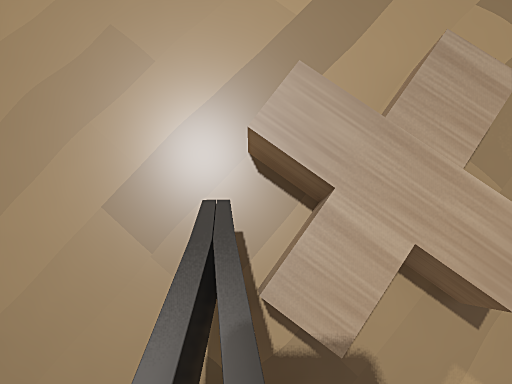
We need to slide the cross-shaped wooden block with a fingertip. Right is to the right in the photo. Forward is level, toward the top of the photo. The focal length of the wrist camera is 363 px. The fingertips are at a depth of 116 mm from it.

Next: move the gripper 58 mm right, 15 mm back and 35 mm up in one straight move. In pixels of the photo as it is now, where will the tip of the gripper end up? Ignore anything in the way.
(465, 281)

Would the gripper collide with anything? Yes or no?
Yes

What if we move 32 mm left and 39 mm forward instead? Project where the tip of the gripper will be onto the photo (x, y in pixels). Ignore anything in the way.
(126, 113)
